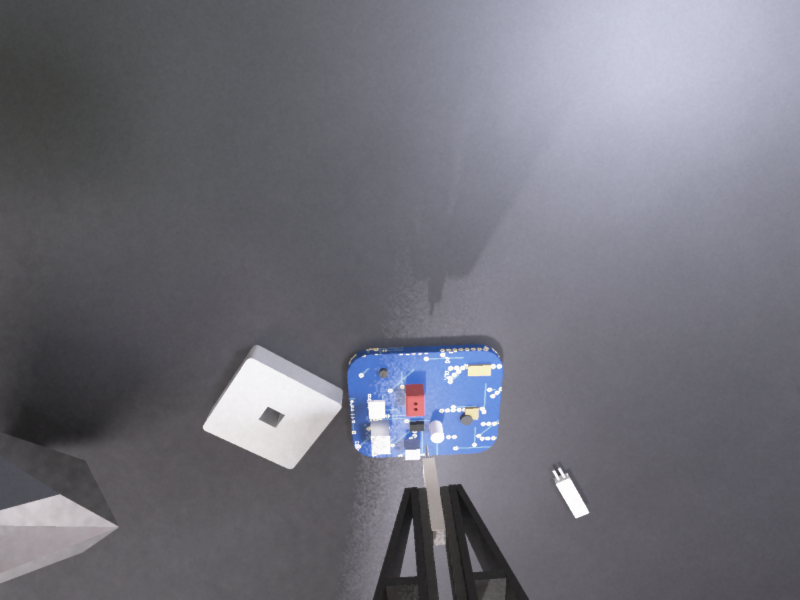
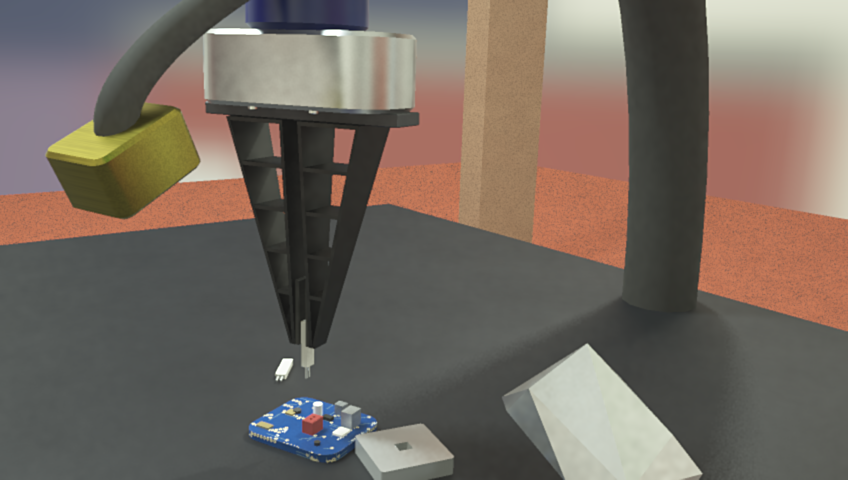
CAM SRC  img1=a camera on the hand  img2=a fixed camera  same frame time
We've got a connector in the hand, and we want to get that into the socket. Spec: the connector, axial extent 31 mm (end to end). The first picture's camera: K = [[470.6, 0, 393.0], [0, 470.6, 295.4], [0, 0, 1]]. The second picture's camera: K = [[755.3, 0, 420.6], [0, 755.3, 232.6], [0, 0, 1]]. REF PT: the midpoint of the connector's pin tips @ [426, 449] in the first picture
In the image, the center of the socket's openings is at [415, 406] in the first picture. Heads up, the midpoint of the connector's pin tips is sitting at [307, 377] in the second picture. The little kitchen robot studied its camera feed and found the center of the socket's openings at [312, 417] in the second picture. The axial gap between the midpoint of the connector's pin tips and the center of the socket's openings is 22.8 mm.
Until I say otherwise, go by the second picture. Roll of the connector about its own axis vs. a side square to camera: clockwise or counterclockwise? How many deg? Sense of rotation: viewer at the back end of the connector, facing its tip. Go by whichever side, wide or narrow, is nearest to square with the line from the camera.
Can't tell exactly from this view: somewhere between 77° clockwise and 10° clockwise. A closer look or another angle would help.
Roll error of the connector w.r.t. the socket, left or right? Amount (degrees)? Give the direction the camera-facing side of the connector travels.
Unclear from this view: somewhere between 9° left and 19° right. I'd look again from closer, or from another side.
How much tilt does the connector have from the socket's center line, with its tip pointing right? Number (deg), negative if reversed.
0
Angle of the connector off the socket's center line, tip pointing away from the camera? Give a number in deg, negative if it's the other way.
-1
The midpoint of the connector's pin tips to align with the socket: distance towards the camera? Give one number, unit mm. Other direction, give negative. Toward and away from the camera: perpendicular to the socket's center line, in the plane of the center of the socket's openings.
-0.3
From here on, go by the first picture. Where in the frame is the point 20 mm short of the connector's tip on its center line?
[433, 503]
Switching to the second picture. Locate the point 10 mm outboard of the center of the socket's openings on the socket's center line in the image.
[312, 399]
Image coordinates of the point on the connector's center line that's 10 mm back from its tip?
[307, 358]
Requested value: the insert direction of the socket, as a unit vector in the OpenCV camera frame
[-0.03, 0.97, 0.22]
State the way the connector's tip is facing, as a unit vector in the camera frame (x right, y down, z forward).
[-0.03, 0.98, 0.21]
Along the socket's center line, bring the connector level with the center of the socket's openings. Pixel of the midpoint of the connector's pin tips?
[307, 418]
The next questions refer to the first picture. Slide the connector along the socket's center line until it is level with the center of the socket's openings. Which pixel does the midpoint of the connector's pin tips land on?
[420, 402]
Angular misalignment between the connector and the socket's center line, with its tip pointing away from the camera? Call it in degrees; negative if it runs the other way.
-1
